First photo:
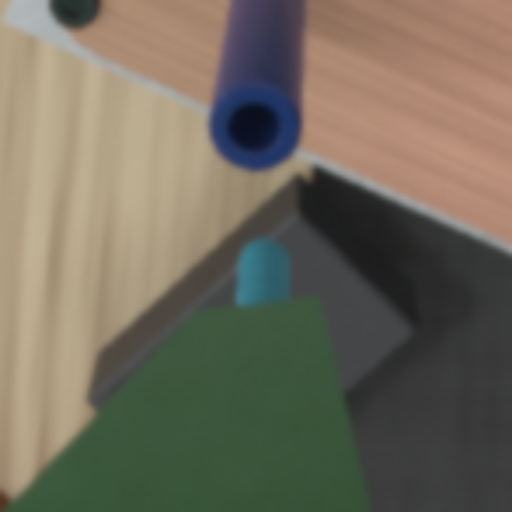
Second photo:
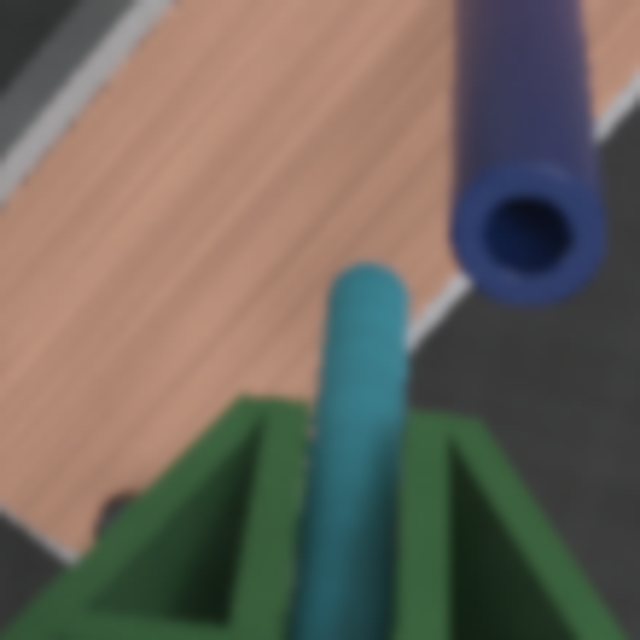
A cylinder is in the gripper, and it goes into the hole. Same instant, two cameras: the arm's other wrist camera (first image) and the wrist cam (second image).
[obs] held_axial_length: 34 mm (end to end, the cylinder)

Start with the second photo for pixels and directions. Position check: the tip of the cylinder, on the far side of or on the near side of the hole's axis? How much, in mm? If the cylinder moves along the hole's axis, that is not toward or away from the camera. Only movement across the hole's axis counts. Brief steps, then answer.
The second photo: tip at [368, 299], hole at [527, 237]
The first photo: tip at [264, 262], hole at [254, 128]
Let g be the gap along the axis, d the offset away from the second photo's camera, and s the offset to the right in the second photo
s ≈ -8.7 mm
In the second photo it looks 3.2 mm out along the axis: 0.45 g + 0.89 d + 0.06 s = 3.2
In the first photo it looks 11.5 mm out along the axis: 0.39 g - 0.3 d - 0.87 s = 11.5
Solving: g = 9.6 mm, d = -0.7 mm
So: near side, 0.7 mm
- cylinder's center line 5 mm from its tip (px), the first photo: [263, 289]
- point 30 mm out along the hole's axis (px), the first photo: [238, 285]
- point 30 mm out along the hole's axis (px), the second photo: [537, 538]
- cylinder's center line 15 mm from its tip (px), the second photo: [354, 456]
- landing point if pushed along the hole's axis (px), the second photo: [375, 218]
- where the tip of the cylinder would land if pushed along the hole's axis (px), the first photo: [267, 213]
